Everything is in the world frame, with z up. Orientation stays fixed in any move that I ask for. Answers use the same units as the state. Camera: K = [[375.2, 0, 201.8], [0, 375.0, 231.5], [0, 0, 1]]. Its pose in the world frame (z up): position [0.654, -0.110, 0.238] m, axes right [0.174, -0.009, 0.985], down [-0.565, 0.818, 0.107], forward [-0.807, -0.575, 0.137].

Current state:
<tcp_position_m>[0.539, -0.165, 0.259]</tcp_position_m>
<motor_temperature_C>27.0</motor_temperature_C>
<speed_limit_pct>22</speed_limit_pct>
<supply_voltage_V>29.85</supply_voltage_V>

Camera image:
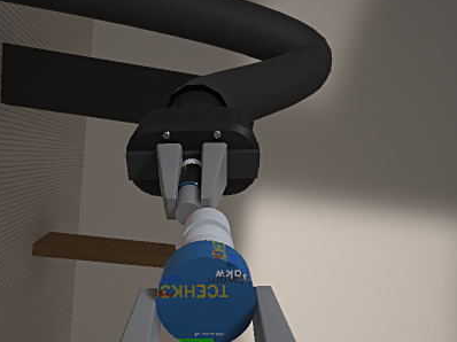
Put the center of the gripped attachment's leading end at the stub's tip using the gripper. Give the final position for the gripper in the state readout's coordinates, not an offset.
[0.538, -0.174, 0.249]
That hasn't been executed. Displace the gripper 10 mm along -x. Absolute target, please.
[0.529, -0.165, 0.259]
